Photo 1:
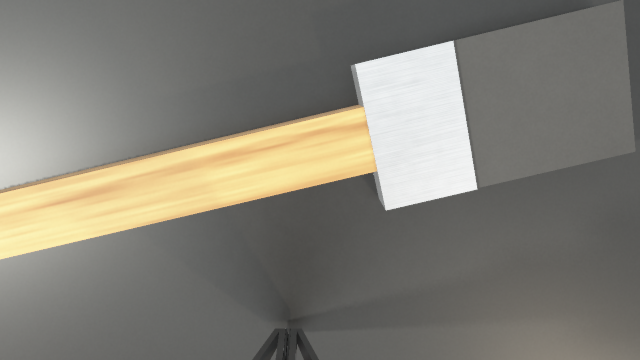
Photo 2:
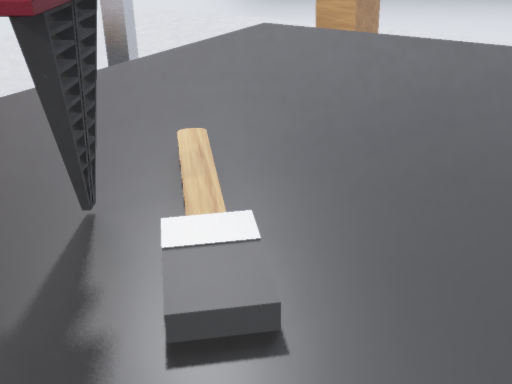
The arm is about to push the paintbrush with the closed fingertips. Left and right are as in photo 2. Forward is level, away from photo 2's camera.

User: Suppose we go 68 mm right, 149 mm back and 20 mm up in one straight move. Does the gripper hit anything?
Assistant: No
